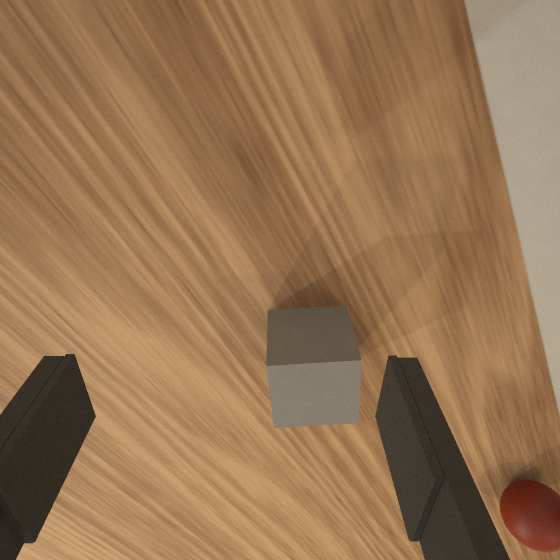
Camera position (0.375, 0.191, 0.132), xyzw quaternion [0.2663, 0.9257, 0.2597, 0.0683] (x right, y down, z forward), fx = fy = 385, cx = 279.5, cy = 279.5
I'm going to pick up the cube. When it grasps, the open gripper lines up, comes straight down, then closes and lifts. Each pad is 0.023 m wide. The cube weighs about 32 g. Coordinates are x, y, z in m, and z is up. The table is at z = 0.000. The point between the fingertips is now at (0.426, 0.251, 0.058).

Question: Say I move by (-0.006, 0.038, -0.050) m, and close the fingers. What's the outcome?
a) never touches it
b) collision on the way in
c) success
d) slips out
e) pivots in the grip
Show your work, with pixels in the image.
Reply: Open fingertips: (214, 345) and (402, 346)
Their height above the table: 0.008 m
Way in: clear.
The fingers overlap it by 0.025 m from their tips.
Width at the pads: 0.034 m
Once gripped, the pads press on it head-on.
Weight: about 32 g
Center of mass: (311, 364), 0.003 m horizontally from the middle of where it's gripped
The pads can hold that.
Answer: c
